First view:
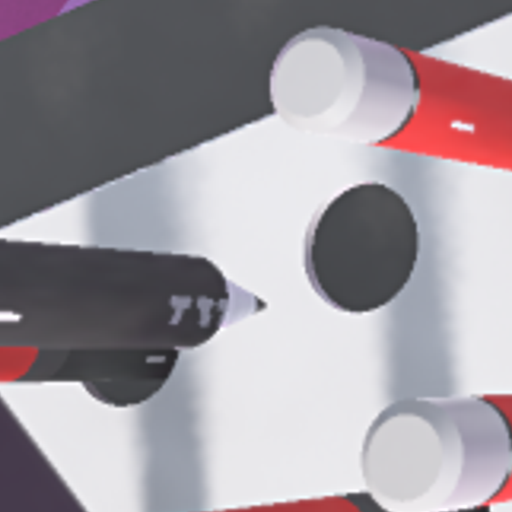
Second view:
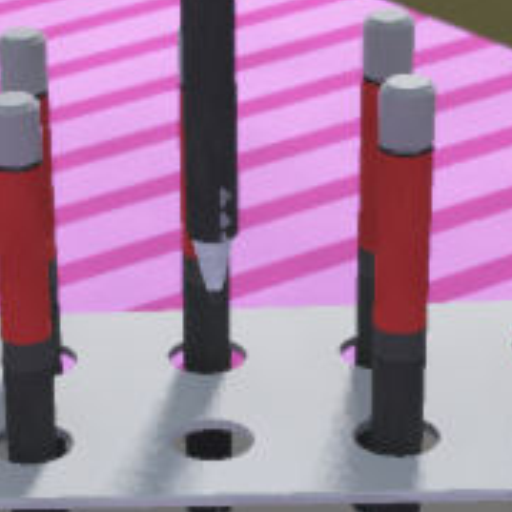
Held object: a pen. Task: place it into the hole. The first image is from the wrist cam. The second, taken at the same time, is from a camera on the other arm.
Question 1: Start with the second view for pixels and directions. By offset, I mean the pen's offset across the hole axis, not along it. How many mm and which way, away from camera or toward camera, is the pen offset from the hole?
6.0 mm away from the camera.
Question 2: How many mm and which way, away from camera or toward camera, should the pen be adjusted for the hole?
6.0 mm toward the camera.
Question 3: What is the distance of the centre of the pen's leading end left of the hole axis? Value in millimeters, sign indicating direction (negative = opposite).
-0.6
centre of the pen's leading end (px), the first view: (262, 305)
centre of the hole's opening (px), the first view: (360, 246)
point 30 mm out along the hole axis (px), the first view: (187, 230)
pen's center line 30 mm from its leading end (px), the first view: (53, 295)
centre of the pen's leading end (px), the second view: (214, 305)
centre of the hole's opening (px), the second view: (212, 439)
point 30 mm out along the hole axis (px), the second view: (209, 257)
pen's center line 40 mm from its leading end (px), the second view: (208, 47)
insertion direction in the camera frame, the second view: [0.09, 0.87, 0.48]
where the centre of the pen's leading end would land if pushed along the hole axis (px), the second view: (215, 419)
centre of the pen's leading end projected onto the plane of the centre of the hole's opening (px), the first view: (368, 309)
